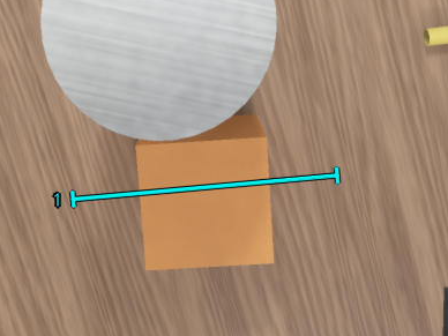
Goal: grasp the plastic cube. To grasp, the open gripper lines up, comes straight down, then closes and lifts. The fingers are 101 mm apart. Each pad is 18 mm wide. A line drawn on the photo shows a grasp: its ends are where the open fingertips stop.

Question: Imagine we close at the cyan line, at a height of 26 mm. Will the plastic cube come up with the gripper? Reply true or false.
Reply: true
